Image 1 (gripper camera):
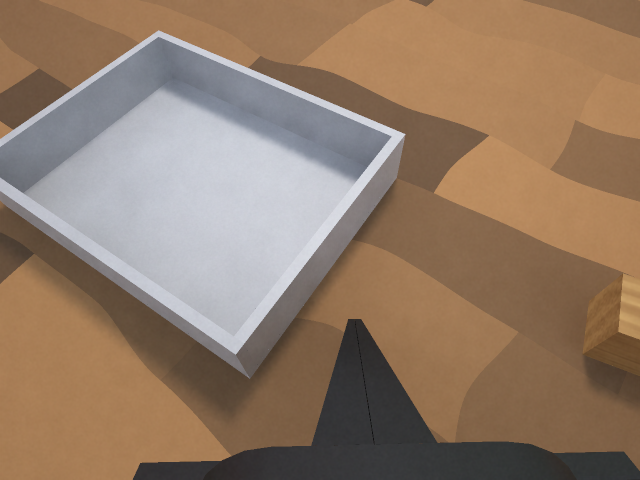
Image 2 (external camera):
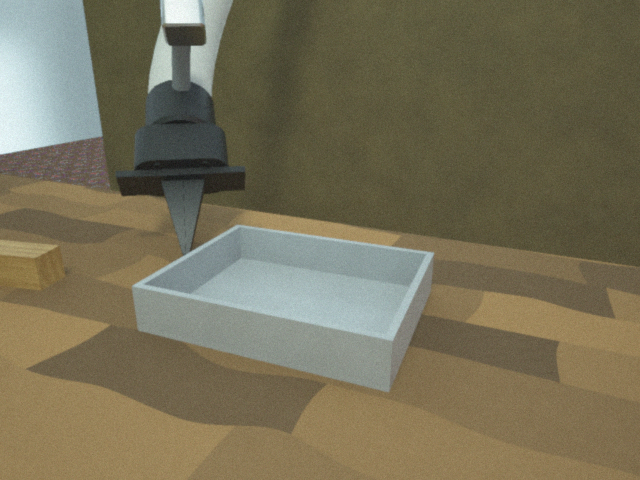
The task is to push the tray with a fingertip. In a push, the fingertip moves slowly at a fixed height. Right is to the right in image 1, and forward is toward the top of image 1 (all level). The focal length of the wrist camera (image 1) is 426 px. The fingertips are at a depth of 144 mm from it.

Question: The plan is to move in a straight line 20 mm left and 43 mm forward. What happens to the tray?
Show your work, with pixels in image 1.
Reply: The push goes from (354, 324) to (297, 221).
In image 1, it goes mostly up.
The center of mass is at (198, 179). Projected to the push's height, it's at (196, 175).
The push's line passes right of the center of mass.
Pushing up, right of the center of mass, turns it counterclockwise.
Answer: It slides, and turns counterclockwise by about 5° (seen from above).

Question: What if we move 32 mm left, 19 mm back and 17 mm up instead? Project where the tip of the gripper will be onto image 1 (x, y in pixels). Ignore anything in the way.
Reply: (248, 367)

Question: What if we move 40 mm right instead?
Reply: (472, 323)

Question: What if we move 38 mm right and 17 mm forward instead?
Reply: (457, 279)

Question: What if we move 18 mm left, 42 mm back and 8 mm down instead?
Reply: (298, 464)
